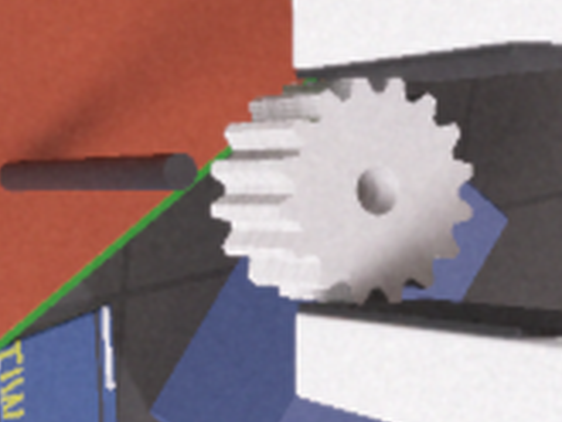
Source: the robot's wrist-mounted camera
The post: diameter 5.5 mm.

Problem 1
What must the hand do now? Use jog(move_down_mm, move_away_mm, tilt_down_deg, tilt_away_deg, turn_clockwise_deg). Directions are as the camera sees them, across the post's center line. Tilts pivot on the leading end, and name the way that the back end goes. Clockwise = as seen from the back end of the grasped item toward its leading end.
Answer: jog(-2.9, 1.1, 0, 0, 0)
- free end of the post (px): [180, 171]
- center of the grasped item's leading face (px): [305, 190]
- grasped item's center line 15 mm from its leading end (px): [374, 190]
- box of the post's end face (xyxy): [163, 152, 197, 190]
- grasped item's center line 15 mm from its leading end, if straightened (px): [374, 190]
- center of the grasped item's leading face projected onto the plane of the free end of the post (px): [174, 191]
